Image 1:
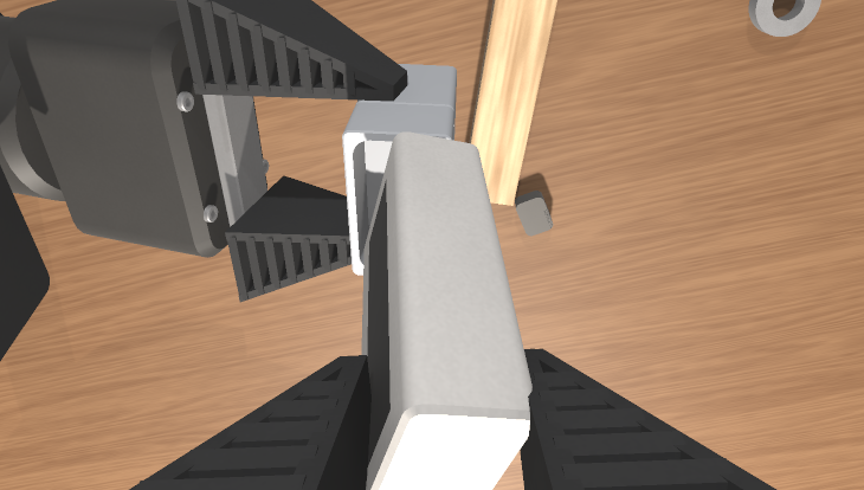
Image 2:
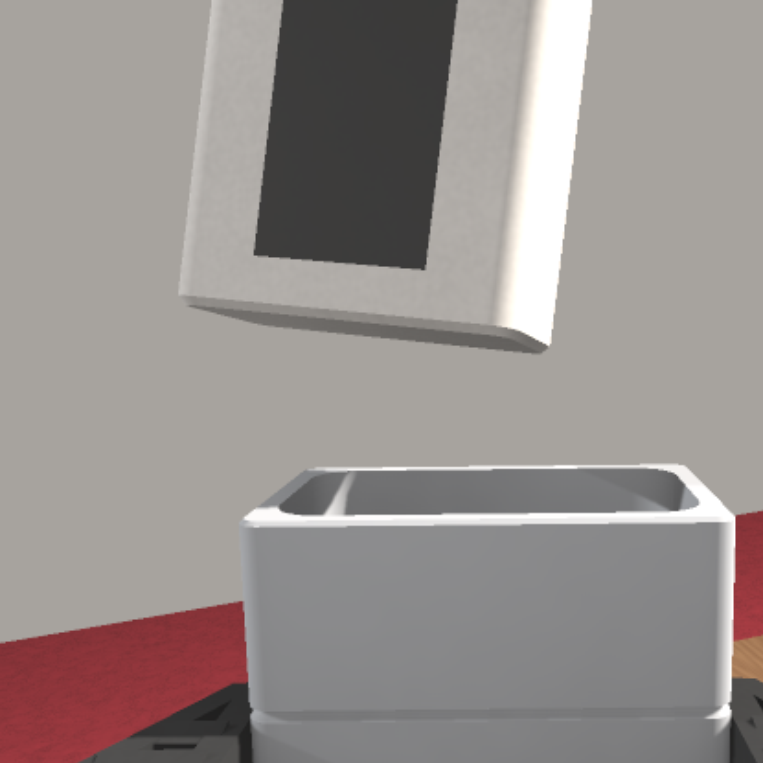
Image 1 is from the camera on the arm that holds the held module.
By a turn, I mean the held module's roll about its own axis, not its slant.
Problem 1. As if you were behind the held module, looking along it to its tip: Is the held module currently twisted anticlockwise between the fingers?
no
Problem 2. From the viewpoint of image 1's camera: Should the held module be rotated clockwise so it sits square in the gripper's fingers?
no
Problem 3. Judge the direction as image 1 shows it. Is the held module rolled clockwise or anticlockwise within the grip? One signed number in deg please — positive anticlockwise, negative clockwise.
-18.1
